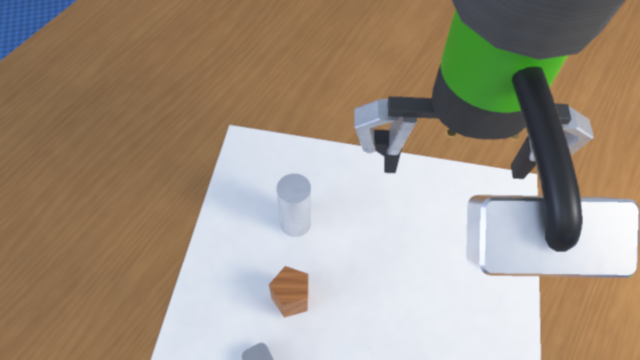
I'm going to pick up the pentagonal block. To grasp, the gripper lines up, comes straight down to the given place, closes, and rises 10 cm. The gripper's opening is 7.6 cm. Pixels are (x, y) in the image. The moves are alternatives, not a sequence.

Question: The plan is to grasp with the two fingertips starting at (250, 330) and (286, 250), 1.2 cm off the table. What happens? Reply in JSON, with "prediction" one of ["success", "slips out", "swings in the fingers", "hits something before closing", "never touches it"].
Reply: {"prediction": "hits something before closing"}

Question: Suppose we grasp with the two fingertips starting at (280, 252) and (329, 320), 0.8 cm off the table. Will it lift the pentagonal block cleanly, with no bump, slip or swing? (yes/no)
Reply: no

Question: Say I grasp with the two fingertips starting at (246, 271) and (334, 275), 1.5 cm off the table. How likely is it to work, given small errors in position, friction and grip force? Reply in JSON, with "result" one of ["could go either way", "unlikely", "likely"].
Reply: {"result": "could go either way"}
